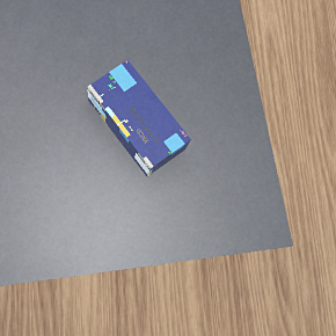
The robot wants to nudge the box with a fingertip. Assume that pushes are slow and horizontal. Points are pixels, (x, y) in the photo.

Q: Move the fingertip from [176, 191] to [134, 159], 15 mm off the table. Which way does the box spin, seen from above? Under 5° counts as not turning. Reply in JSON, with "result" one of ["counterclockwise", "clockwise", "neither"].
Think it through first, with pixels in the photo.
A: In the photo, it goes mostly left.
The center of mass is at [137, 118].
The push's line passes below the center of mass.
Pushing left, below the center of mass, turns it clockwise.
Answer: {"result": "clockwise"}
